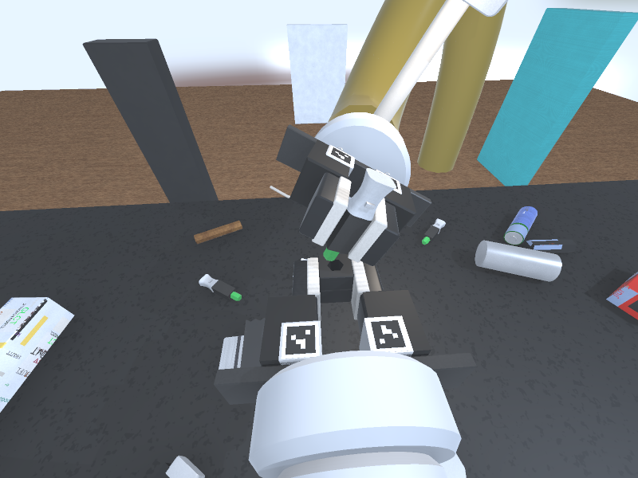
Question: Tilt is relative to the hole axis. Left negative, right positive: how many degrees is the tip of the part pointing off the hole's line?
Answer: -25°
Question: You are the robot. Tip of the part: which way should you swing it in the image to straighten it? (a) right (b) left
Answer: a
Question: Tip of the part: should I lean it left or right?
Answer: Right.
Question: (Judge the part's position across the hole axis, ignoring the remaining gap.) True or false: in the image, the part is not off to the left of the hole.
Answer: False
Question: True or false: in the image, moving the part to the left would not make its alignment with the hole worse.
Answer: False
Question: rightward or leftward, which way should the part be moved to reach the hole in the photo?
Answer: rightward
